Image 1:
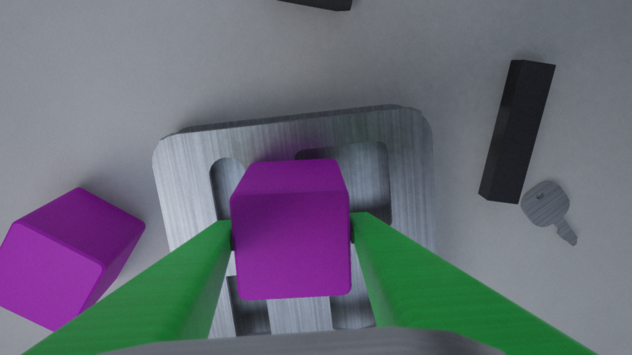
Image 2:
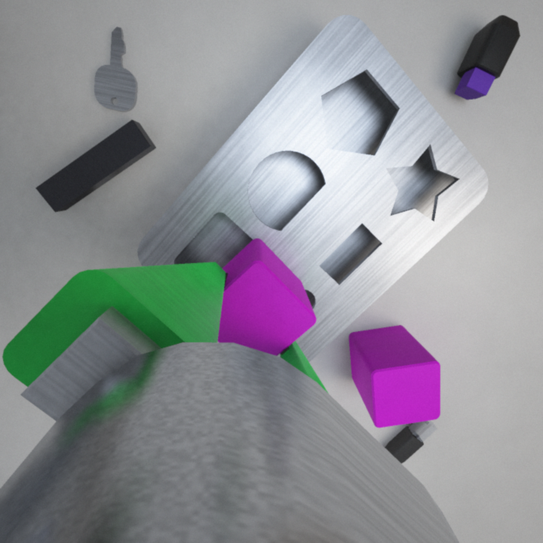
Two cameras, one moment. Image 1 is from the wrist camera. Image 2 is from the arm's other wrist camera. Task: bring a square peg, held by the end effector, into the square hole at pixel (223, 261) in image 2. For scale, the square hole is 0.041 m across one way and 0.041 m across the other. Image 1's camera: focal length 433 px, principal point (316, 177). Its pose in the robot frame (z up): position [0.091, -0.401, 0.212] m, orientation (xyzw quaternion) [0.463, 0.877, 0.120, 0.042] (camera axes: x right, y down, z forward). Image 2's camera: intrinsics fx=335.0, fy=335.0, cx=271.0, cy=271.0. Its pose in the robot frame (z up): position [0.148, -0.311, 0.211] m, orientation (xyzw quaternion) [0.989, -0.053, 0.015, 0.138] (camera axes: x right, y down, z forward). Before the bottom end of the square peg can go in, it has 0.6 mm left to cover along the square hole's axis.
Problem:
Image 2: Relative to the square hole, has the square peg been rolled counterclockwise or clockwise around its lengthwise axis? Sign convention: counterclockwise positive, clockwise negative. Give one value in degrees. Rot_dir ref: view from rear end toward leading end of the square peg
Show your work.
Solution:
Across its leading end, its midline runs from (232, 304) to (280, 261)
Matched to the square hole, that would run from (234, 305) to (278, 260)
So it's rolled about 4° clockwise
=> -4
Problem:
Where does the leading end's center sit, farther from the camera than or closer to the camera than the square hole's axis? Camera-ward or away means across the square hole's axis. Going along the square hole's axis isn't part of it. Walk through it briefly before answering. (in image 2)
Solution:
Image 2: leading end at (256, 283), square hole at (223, 261)
Image 1: leading end at (295, 203), square hole at (344, 190)
Let g be the gap along the axis, d the offset away from image 2's camera, and s the offset to the right in image 2
s ≈ 20.6 mm
In image 2 it looks 5.0 mm out along the axis: 0.26 g + 0.94 d - 0.2 s = 5.0
In image 1 it looks -2.0 mm out along the axis: 0.3 g - 0.9 d + 0.31 s = -2.0
Solving: g = 0.6 mm, d = 9.5 mm
=> Farther
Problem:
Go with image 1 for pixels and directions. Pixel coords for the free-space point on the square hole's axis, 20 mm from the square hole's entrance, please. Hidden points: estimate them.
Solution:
(349, 204)
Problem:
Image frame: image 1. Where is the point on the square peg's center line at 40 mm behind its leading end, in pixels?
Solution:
(292, 236)
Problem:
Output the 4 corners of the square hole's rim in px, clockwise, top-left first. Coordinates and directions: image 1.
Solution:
(293, 150), (387, 140), (392, 227), (304, 238)
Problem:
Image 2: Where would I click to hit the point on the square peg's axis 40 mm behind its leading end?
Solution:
(256, 311)
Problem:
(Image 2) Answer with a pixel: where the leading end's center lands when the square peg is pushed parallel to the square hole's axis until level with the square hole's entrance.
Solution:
(256, 283)
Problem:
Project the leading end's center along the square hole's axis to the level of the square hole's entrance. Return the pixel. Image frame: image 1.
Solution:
(295, 202)
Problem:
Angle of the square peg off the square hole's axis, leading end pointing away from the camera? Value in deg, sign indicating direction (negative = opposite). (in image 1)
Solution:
1
